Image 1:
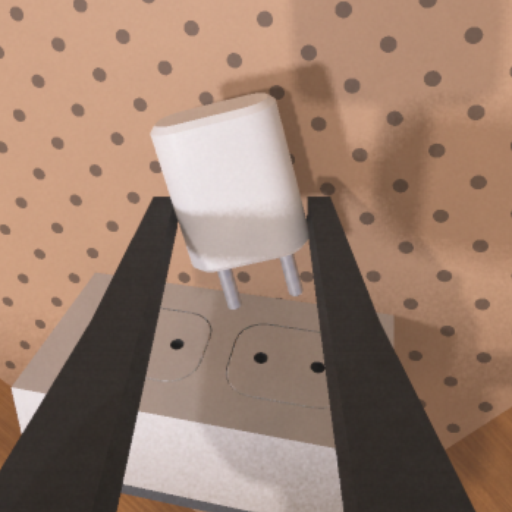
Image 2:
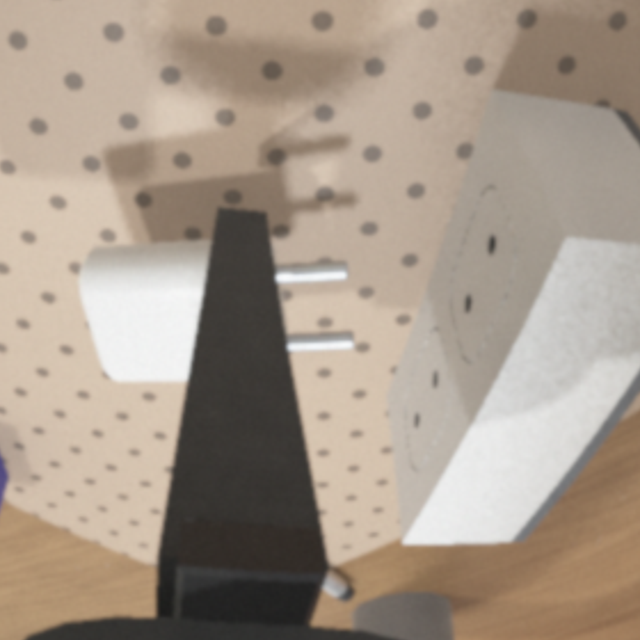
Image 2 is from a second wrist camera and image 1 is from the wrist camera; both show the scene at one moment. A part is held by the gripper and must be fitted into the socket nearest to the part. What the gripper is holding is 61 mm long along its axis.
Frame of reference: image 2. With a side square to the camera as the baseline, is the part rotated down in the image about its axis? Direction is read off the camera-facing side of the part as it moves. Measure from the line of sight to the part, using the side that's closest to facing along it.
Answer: Yes

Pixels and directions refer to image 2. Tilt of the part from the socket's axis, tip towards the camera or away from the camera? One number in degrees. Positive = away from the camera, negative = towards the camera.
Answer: -14

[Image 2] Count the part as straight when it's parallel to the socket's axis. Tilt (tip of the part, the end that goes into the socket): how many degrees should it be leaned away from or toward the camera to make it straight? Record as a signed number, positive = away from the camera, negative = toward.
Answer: 14°

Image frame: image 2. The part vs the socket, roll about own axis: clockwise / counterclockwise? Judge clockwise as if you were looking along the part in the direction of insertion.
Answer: Counterclockwise

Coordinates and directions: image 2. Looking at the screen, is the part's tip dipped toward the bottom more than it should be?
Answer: No
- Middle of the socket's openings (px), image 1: (288, 362)
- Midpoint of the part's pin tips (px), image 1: (265, 299)
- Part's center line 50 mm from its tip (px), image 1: (221, 146)
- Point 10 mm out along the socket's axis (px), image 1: (289, 339)
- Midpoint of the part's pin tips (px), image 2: (351, 305)
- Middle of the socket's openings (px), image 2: (479, 275)
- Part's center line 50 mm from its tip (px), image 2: (142, 313)
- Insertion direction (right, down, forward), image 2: [0.99, 0.11, 0.03]
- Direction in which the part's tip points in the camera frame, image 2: [0.98, -0.07, -0.19]
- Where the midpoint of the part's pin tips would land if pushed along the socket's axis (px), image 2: (476, 315)
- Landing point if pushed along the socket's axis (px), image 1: (265, 375)
